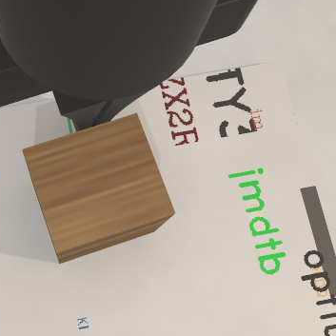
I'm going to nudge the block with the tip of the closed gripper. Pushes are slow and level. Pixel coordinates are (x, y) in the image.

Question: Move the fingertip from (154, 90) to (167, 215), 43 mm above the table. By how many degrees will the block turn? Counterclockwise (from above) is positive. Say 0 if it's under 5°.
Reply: -10

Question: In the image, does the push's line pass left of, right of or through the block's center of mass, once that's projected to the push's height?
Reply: Right of it

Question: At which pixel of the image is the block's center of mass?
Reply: (94, 194)

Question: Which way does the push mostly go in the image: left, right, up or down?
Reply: down
